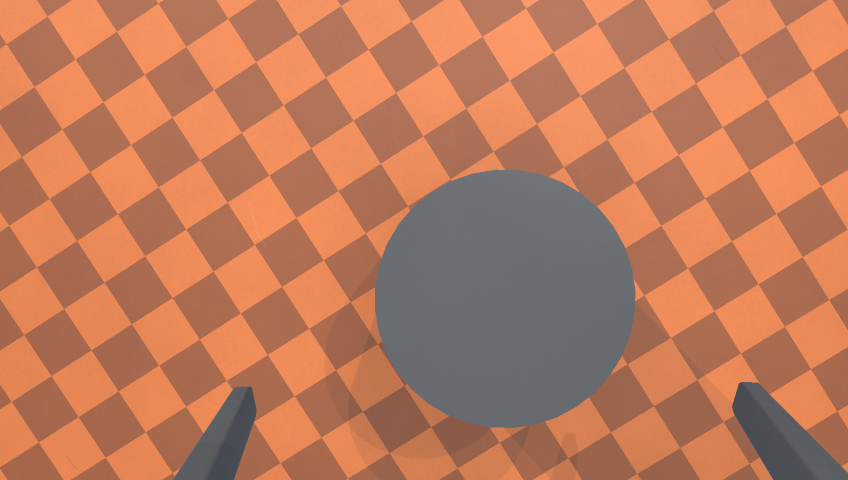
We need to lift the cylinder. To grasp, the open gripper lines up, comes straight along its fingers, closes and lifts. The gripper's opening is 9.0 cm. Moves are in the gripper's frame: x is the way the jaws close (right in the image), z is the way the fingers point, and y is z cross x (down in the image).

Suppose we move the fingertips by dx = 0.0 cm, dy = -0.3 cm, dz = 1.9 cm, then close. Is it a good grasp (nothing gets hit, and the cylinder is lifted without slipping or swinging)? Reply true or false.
true

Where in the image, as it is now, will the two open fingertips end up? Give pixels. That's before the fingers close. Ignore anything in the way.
[277, 326] and [696, 321]

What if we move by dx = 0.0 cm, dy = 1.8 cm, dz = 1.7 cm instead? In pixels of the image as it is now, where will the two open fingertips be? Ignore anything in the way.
[288, 405] and [680, 402]

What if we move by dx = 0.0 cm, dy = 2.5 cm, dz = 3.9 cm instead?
[309, 364] and [645, 361]
